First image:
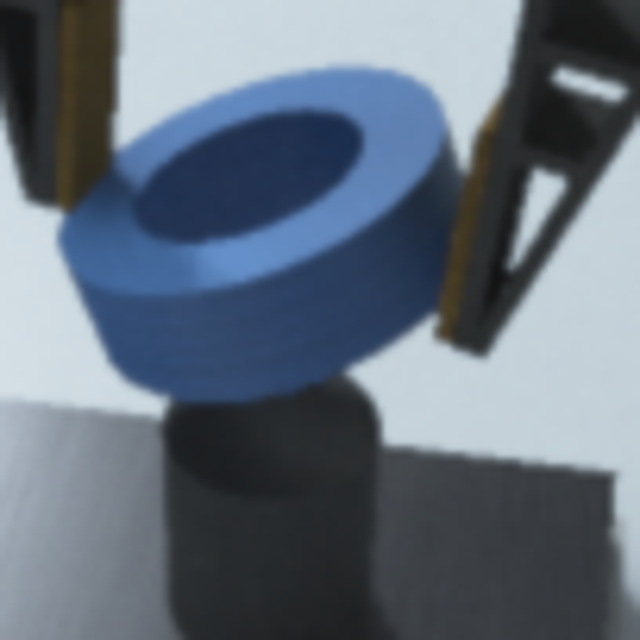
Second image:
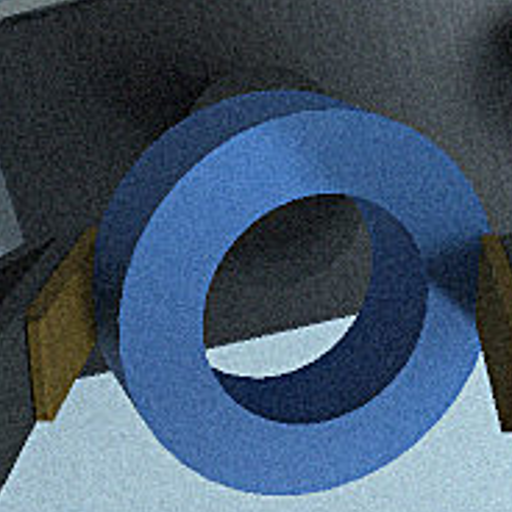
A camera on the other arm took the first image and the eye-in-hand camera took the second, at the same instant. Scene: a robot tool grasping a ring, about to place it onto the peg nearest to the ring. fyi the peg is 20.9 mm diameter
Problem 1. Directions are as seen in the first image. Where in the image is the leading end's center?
[288, 281]

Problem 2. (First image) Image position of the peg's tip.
[271, 423]

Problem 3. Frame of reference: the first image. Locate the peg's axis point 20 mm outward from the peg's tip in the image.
[273, 254]

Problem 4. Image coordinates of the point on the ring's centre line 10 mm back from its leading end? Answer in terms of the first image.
[253, 189]

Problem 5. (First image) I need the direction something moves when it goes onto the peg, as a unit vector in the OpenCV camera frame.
[0.03, 0.74, 0.67]

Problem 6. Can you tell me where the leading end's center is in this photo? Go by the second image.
[271, 274]

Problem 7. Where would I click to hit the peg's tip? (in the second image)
[267, 196]

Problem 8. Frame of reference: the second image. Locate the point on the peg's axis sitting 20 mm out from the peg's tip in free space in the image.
[271, 256]

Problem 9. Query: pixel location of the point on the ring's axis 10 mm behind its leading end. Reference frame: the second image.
[312, 306]

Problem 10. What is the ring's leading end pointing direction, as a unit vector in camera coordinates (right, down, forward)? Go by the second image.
[-0.39, -0.27, 0.88]

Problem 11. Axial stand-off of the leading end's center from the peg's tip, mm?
14 mm

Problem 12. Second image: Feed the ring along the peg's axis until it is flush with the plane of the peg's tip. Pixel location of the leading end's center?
[268, 229]

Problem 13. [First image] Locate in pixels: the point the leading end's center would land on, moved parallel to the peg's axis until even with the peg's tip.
[285, 399]

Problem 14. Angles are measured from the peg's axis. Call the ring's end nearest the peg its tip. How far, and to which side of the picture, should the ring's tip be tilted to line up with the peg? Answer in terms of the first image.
18.9° to the left

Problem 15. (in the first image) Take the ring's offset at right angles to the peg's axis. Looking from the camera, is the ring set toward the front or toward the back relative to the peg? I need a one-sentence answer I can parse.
It is set toward the back.

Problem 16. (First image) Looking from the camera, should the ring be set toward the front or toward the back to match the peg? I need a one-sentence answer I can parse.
It should be set toward the front.

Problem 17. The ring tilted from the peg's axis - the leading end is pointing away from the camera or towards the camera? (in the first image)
Towards

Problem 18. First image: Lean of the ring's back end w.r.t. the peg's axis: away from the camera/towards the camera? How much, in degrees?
Away, 6.5°
